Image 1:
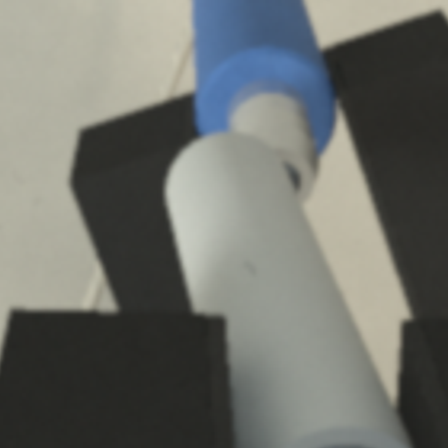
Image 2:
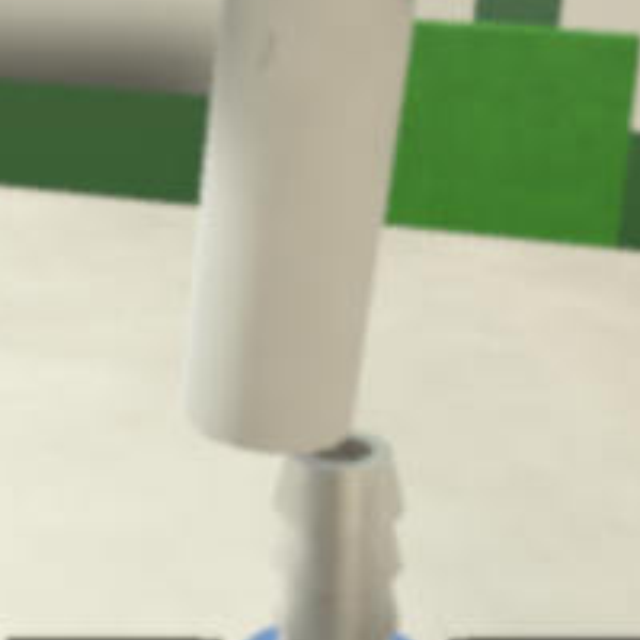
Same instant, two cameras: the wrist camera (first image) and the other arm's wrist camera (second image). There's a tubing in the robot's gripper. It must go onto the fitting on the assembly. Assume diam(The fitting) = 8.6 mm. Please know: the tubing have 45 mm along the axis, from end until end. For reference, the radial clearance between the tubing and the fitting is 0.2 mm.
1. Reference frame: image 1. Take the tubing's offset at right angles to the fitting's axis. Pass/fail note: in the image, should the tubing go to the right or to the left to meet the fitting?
To the right
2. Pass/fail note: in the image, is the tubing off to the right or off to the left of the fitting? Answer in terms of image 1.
Off to the left
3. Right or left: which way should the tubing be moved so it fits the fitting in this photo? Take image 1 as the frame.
right
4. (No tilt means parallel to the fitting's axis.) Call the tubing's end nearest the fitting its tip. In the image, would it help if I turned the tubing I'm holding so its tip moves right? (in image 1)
Yes
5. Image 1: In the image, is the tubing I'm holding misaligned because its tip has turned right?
No
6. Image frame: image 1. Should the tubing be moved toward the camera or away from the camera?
away from the camera
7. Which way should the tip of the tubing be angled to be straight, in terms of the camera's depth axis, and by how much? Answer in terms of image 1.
Away from the camera, 2°
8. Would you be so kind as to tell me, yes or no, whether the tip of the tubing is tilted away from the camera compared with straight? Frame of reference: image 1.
No
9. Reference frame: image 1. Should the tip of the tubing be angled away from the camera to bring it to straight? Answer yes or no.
yes
